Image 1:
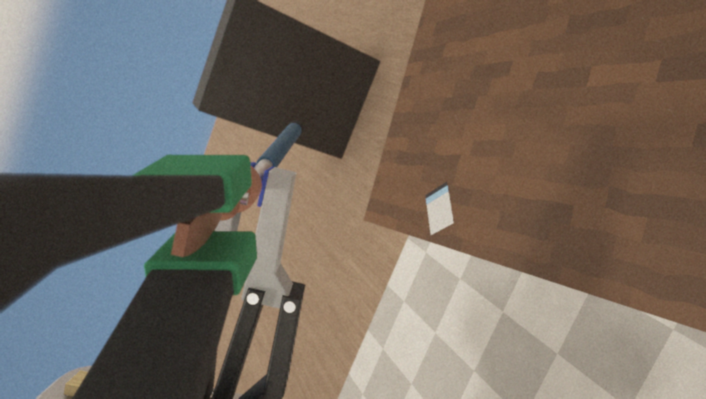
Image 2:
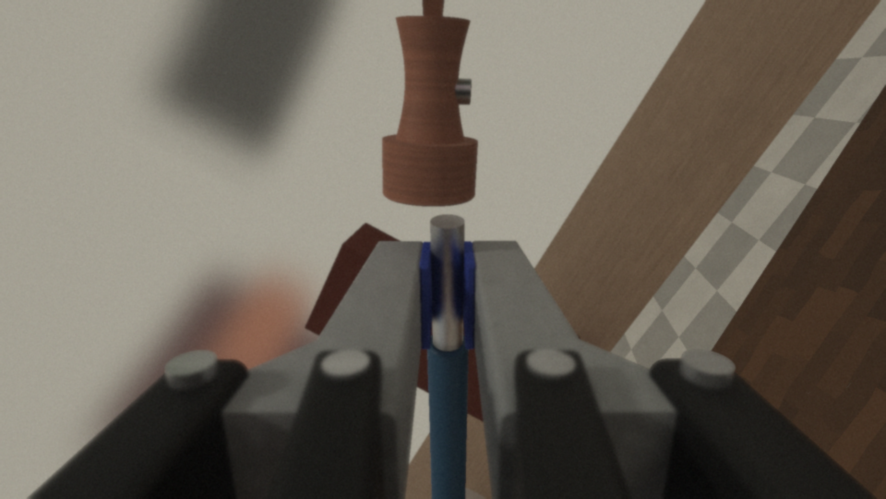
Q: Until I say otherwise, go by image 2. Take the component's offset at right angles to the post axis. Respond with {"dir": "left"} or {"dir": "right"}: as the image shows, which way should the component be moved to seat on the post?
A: {"dir": "right"}
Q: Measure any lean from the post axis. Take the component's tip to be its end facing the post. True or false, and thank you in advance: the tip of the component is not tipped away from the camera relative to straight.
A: True
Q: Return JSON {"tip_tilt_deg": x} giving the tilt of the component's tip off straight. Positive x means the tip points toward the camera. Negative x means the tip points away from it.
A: {"tip_tilt_deg": 7}
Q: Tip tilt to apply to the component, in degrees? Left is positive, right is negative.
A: -2°
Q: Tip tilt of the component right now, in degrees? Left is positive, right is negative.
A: +2°
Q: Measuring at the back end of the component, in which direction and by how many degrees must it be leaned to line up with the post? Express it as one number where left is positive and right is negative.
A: +2°
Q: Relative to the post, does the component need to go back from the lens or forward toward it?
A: Forward toward the lens, 1.1 mm.
